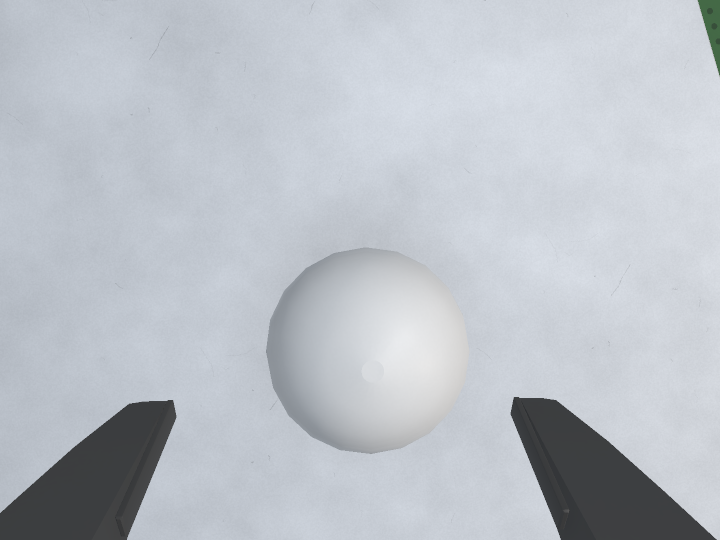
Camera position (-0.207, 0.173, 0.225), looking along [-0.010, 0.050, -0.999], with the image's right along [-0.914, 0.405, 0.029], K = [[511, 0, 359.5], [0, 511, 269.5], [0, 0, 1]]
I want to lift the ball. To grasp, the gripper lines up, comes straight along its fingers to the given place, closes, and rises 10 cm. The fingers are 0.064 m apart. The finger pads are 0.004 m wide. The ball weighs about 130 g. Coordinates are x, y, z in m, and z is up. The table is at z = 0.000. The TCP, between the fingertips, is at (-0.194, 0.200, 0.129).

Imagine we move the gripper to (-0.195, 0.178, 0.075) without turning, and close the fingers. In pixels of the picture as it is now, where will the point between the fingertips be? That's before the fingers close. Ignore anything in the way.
(315, 281)

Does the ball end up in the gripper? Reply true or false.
false

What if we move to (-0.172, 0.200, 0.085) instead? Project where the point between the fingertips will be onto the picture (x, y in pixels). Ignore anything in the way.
(270, 390)

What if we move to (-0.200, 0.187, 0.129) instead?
(345, 332)
